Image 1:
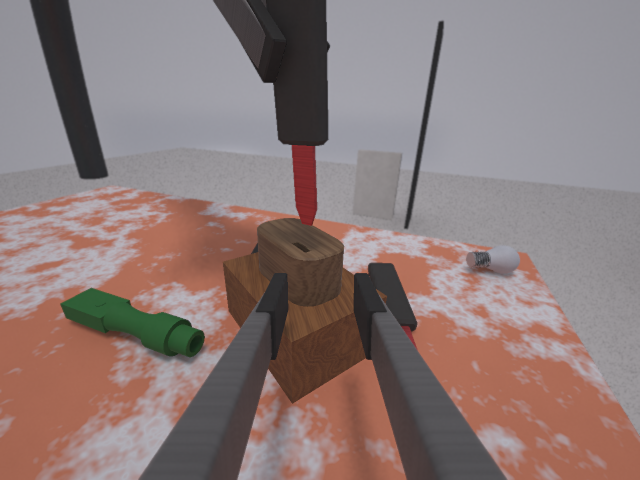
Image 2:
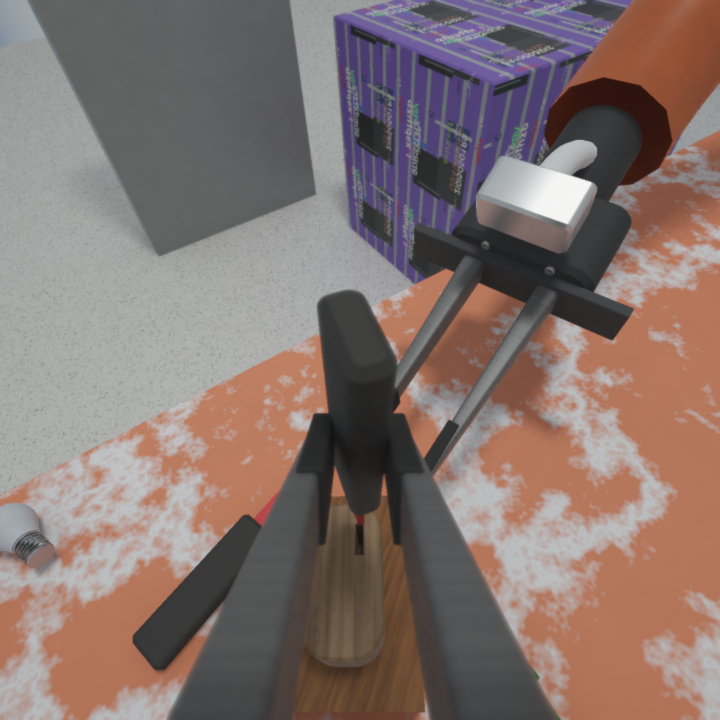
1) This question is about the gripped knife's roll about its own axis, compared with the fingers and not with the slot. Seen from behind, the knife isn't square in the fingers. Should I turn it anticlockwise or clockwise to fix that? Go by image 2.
clockwise

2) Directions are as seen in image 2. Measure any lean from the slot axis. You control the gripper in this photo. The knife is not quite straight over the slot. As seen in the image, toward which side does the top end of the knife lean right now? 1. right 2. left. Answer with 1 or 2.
1

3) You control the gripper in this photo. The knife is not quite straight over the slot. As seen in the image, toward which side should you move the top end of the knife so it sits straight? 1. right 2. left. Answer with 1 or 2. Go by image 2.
2

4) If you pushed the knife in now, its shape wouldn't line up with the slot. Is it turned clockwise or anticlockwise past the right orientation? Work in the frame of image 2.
It's turned anticlockwise past it.

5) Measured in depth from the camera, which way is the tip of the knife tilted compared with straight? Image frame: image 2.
Away from the camera

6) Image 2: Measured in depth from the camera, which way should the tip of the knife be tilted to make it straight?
Toward the camera

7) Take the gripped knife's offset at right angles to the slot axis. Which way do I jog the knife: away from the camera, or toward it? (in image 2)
toward
